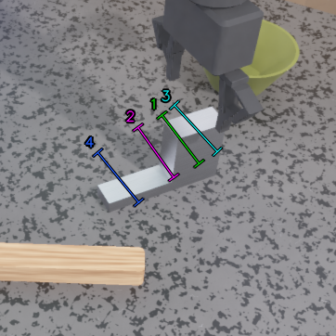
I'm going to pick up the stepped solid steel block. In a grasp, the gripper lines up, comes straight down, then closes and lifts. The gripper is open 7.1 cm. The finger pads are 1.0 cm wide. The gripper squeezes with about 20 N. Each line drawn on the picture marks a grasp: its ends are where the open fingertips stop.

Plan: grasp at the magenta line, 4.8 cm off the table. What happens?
The fingers miss it, and close on air.
